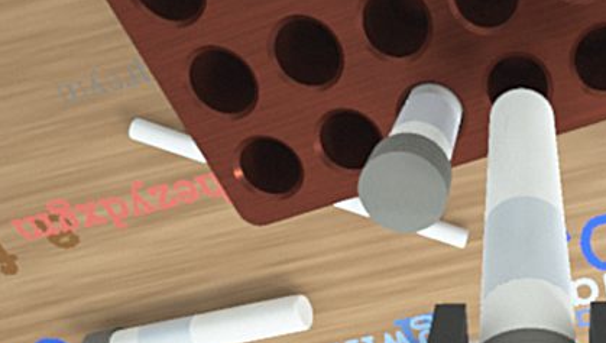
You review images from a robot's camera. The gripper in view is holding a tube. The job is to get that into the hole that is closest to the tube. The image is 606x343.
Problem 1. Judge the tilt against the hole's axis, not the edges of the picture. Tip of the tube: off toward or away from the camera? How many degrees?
Toward, 9°

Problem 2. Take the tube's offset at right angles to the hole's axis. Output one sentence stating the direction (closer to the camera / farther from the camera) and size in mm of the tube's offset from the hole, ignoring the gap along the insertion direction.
The tube is 0.9 mm farther from the camera.

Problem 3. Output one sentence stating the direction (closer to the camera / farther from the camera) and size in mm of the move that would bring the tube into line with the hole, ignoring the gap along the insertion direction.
Move it 0.9 mm closer to the camera.

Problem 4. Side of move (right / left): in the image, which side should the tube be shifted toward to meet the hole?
Left

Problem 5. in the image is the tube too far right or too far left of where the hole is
too far right
